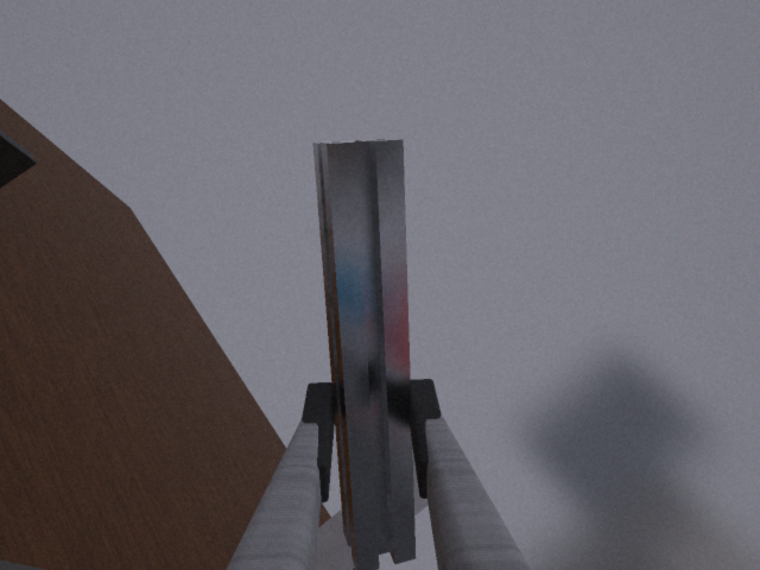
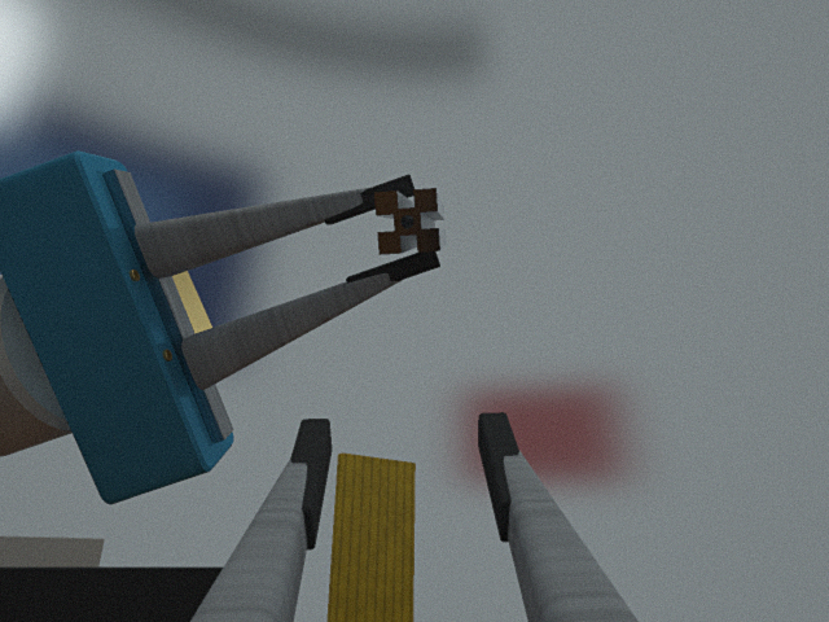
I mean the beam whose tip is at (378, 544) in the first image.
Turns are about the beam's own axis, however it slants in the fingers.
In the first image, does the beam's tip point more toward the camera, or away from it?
Away
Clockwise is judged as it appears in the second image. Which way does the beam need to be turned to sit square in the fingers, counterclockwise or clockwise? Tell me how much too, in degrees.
Counterclockwise, 15 deg
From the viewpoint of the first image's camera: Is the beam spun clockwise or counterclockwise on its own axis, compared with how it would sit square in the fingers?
Counterclockwise
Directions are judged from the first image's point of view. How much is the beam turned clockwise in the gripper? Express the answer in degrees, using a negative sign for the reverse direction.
-15
